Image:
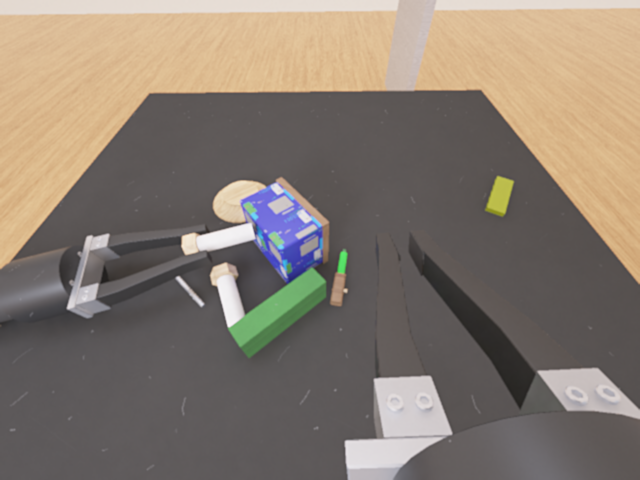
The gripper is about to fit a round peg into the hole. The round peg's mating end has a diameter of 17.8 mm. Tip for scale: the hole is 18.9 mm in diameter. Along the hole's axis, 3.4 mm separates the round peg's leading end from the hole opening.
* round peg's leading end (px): (253, 230)
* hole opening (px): (258, 230)
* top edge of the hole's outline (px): (254, 223)
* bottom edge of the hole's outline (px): (263, 238)
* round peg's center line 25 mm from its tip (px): (230, 236)
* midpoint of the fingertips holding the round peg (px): (208, 243)
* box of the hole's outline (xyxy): [254, 223, 263, 238]
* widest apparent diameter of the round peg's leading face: 16 px
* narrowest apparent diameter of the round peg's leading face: 2 px
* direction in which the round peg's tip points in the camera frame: [0.96, -0.26, 0.11]
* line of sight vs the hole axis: 78 degrees
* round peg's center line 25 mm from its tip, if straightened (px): (232, 241)
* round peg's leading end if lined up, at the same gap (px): (256, 232)
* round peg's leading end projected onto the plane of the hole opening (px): (256, 229)

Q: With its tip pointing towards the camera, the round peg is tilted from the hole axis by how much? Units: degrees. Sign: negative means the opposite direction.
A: +17

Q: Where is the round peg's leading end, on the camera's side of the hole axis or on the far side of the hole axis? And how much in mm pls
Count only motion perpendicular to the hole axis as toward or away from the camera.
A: Unclear from this view: probably between 0 mm and 23 mm to the far side. A closer look or another angle would help.
